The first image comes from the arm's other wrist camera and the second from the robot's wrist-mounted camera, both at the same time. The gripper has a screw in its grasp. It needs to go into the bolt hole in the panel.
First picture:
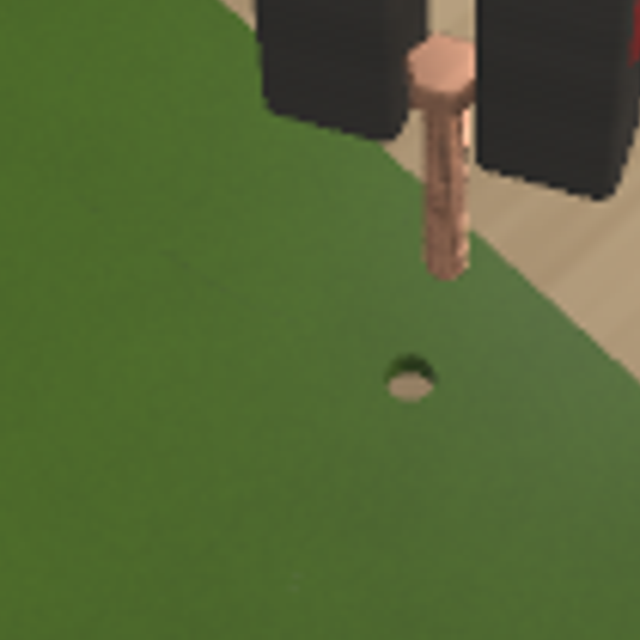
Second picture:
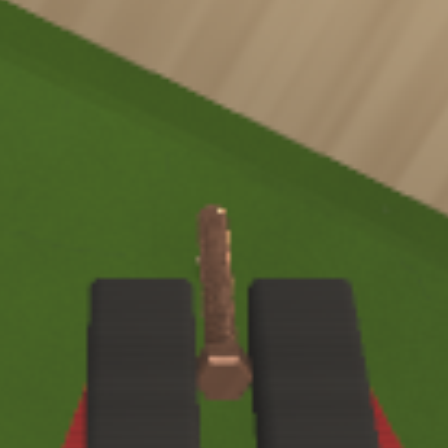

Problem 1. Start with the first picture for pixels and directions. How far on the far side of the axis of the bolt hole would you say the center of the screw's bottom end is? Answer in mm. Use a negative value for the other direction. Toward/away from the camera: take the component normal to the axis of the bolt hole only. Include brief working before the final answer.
The first picture: tip at (446, 263), bolt hole at (409, 377)
The second picture: tip at (212, 216), bolt hole at (209, 268)
Let g be the gap along the axis, d the offset away from the first picture's camera, and s the offset to the right in the first picture
s ≈ 2.7 mm
In the first picture it looks 7.8 mm out along the axis: 0.48 g + 0.88 d - 0.01 s = 7.8
In the second picture it looks -4.9 mm out along the axis: 0.61 g - 0.77 d - 0.21 s = -4.9
Solving: g = 2.4 mm, d = 7.6 mm
So: 7.6
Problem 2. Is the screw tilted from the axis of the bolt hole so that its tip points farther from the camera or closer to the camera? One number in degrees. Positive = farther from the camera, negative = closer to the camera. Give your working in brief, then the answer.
Tip at (446, 263)
20 mm back along its center line: (444, 97)
If it were straight, that would be at (444, 97)
The difference has a component of 0.0 px farther from the camera
At about 13.11 px/mm, that's 0.0 / 13.11 = 0.0 mm
Its back end leans asin(0.0 / 20) = 0° that way
So: 0
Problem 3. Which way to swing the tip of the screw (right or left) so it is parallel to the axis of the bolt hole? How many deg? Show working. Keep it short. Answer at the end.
Tip at (446, 263)
20 mm back along its center line: (444, 97)
If it were straight, that would be at (444, 97)
The difference has a component of 0.0 px left
At about 15.93 px/mm, that's 0.0 / 15.93 = 0.0 mm
Its back end leans asin(0.0 / 20) = 0° that way
So: 0°
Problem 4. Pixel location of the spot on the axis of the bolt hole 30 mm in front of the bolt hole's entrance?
(401, 131)
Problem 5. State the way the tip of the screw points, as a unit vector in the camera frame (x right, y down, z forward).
[0.01, 0.50, 0.87]
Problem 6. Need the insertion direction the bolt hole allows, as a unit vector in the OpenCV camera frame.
[0.01, 0.50, 0.87]
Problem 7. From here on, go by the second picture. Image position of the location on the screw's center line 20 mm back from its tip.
(221, 353)
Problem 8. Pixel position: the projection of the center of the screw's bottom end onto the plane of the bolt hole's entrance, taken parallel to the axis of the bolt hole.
(211, 201)
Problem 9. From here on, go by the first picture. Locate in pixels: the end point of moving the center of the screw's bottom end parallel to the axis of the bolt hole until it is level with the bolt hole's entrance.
(446, 281)
